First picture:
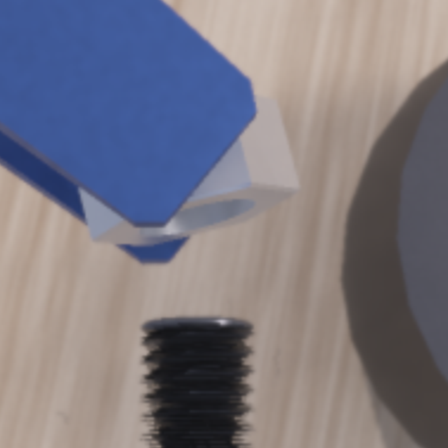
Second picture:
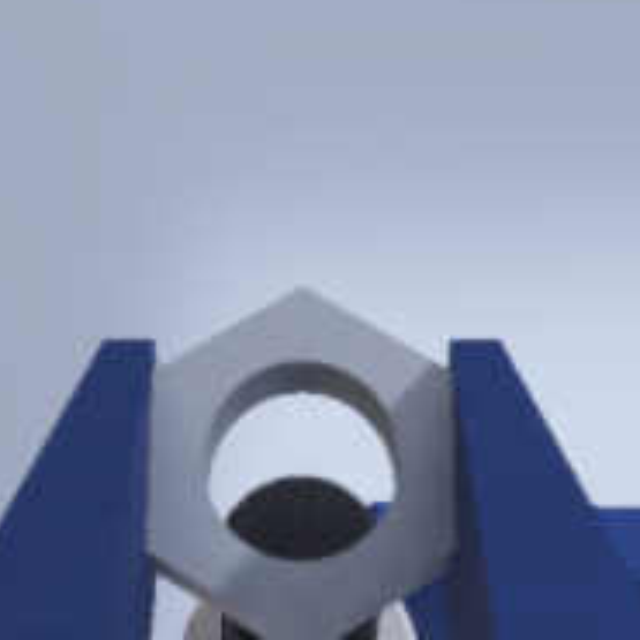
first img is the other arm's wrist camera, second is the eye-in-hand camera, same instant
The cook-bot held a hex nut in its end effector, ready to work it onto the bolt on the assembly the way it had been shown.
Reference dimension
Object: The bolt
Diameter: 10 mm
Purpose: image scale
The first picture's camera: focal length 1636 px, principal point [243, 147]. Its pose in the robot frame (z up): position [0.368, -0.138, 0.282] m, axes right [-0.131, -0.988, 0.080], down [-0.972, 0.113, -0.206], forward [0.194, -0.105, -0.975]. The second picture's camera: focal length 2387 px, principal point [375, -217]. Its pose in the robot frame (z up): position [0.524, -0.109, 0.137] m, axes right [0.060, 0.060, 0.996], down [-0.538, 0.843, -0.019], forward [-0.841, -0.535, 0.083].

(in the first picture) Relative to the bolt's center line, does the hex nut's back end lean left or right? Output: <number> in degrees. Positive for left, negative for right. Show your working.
Leading end at [197, 217]
10 mm back along its center line: [169, 108]
If it were straight, that would be at [197, 105]
The difference has a component of 27.5 px left
At about 11.48 px/mm, that's 27.5 / 11.48 = 2.4 mm
Its back end leans asin(2.4 / 10) = 14° that way, so its leading end points right
Answer: 14
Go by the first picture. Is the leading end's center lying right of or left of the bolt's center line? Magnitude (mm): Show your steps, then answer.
Leading end at [197, 217], bolt at [197, 323]
Gap along the axis ≈ 9.1 mm
Pushed straight on, it lands at [197, 323]
Its miss has a component of 0.5 px right
Scale that way ≈ 11.83 px/mm
Offset = 0.5 / 11.83 = 0.0 mm
Answer: 0.0 mm
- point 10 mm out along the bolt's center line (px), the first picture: [196, 207]
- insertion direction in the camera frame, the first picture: [0.01, 0.97, -0.23]
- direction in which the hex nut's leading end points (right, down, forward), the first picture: [0.25, 0.94, -0.22]
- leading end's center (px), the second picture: [301, 486]
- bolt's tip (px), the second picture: [300, 550]
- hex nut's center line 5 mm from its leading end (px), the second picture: [301, 470]
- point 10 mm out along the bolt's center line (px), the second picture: [301, 480]
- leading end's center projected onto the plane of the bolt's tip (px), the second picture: [300, 550]
